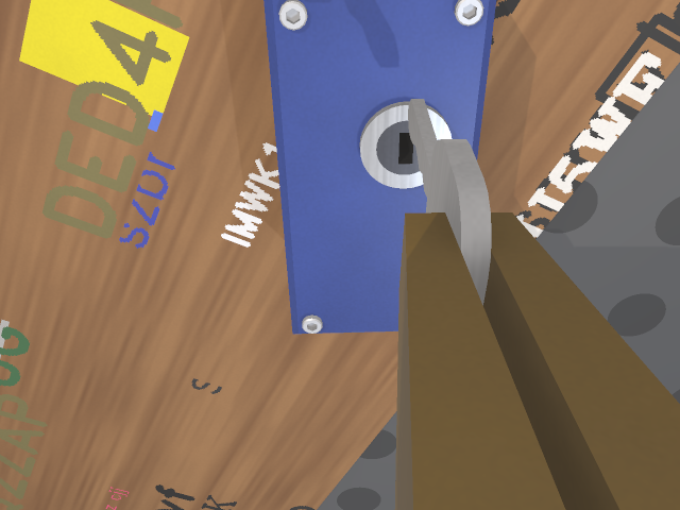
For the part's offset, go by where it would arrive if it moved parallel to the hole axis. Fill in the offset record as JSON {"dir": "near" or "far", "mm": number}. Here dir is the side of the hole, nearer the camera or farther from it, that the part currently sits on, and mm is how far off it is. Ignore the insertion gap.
{"dir": "near", "mm": 11.6}
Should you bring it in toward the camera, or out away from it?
Out away from it
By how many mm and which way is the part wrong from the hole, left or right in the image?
3.4 mm right
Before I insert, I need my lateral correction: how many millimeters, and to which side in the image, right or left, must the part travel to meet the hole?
3.4 mm, left
